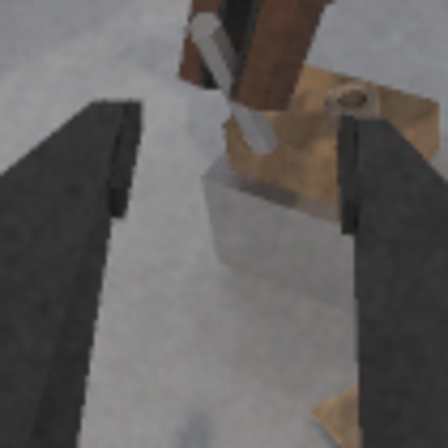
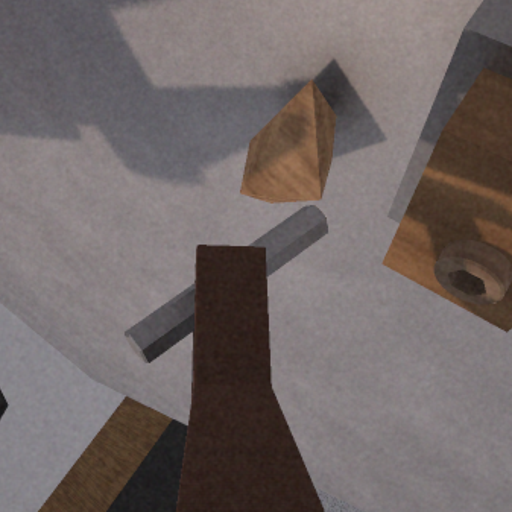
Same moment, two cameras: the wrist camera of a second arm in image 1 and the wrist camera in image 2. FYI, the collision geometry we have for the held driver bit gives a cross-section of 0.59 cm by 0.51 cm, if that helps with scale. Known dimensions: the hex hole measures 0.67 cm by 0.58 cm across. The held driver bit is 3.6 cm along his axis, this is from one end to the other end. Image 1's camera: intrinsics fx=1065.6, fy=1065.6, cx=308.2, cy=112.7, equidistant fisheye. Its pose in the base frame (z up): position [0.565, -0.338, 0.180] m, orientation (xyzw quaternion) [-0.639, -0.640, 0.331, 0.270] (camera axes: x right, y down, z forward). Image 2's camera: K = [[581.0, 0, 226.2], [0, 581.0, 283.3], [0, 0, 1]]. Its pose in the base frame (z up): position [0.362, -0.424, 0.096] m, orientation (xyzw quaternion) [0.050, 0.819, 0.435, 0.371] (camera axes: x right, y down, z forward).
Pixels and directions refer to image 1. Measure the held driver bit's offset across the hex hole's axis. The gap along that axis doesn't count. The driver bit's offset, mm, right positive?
-18.0 mm
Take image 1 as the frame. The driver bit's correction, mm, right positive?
18.0 mm
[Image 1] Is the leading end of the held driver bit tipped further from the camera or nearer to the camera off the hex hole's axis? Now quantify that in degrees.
Further, 12°
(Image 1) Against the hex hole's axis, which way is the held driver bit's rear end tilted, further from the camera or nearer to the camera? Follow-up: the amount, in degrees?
Nearer, 12°
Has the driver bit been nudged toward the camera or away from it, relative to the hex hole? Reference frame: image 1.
Toward it
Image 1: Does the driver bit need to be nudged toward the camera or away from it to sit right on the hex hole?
Away from it
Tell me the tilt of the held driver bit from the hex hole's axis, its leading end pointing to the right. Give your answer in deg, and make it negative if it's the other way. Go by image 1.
+11
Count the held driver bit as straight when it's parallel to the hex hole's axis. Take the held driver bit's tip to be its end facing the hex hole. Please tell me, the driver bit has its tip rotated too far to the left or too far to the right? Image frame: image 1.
Too far to the right.
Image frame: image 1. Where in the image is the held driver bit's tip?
(265, 144)
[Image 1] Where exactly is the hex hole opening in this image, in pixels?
(352, 99)
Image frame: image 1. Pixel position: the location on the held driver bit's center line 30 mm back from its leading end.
(213, 44)
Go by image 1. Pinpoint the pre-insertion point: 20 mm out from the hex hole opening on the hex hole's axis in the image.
(346, 19)
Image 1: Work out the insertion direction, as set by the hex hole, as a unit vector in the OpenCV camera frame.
[0.08, 0.77, 0.64]
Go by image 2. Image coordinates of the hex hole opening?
(466, 283)
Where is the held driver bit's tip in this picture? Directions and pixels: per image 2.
(317, 218)
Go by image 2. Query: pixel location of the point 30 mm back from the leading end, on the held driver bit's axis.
(166, 326)
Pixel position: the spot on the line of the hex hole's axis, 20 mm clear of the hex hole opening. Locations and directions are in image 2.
(409, 384)
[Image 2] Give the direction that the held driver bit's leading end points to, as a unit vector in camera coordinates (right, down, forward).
[0.78, -0.56, 0.30]
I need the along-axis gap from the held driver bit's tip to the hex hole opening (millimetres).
5.7 mm
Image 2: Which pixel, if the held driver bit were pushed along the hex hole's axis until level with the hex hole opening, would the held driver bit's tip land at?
(335, 193)
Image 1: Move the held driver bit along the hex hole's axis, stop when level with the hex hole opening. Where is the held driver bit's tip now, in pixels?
(268, 166)
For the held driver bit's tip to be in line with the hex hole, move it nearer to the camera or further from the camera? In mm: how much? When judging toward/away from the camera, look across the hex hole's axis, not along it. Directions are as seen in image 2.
Further, 3.5 mm
